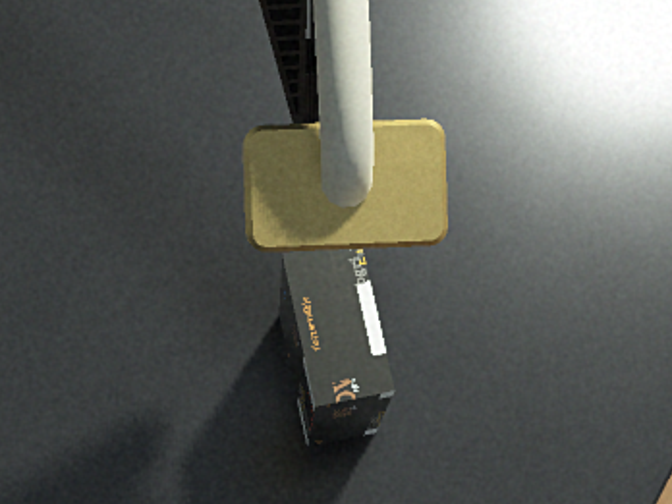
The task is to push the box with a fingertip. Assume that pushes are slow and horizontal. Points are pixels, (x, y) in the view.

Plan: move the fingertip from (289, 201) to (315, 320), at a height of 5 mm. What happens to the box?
It slides along with almost no turn.
